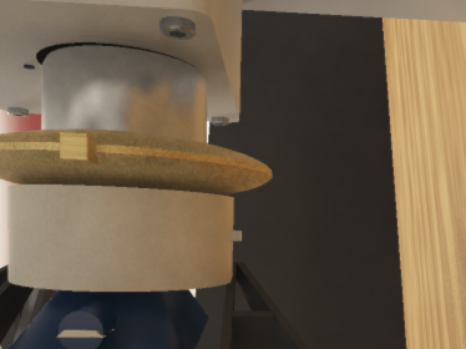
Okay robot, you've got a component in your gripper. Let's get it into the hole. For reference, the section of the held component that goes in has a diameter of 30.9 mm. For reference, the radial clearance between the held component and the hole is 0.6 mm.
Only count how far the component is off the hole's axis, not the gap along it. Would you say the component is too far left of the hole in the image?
No

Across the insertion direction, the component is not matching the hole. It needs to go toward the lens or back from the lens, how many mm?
Back from the lens, 5 mm.

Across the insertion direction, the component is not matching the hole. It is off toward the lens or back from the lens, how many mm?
Toward the lens, 5 mm.
